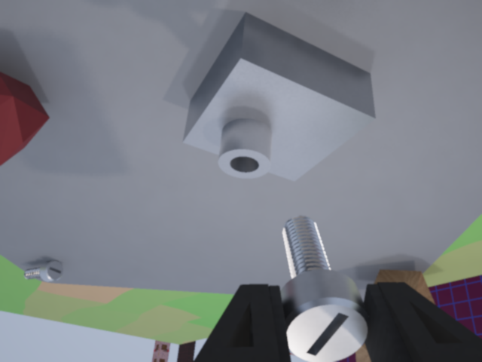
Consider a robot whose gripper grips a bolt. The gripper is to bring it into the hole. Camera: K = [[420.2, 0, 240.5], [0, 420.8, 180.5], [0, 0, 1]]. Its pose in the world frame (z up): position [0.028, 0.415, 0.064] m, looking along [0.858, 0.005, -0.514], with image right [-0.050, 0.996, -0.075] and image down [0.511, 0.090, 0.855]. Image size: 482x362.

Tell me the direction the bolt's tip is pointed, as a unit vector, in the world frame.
[0.52, -0.06, -0.85]

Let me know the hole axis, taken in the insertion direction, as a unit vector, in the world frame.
[0.00, 0.00, -1.00]

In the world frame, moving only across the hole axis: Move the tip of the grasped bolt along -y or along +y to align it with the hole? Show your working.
Move right ≈ -15.4 mm, along [-0.08, 1.00, 0.00]
Move farther from the camera ≈ 18.8 mm, along [1.00, 0.08, 0.00]
y: -15.4 × 1.0 + 18.8 × 0.08 = -13.9 mm
Answer: -y

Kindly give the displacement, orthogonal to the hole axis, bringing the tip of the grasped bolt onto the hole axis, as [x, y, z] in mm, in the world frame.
[20.0, -13.8, 0.0]

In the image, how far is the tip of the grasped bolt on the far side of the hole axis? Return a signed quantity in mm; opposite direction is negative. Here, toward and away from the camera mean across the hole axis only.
-18.8

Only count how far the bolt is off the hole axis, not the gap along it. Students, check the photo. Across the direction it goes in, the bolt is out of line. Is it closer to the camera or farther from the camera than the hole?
Closer

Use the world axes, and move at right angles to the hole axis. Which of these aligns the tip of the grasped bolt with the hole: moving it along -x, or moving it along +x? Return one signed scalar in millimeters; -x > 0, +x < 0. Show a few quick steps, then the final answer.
Move right ≈ -15.4 mm, along [-0.08, 1.00, 0.00]
Move farther from the camera ≈ 18.8 mm, along [1.00, 0.08, 0.00]
x: -15.4 × -0.08 + 18.8 × 1.0 = 20.0 mm
Answer: -20.0

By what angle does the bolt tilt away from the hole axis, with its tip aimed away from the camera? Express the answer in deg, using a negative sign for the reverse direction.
31
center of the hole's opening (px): [244, 164]
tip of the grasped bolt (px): [299, 228]
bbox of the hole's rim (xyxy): [229, 156, 258, 172]
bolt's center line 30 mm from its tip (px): [325, 329]
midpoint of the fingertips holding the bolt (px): [320, 305]
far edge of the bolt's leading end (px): [299, 242]
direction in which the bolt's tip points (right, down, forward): [-0.03, -0.47, 0.88]
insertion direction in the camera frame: [0.07, -0.85, 0.51]

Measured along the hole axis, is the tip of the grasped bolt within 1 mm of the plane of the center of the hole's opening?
no
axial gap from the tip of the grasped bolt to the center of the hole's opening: 29.4 mm
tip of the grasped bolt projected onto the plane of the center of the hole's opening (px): [299, 128]
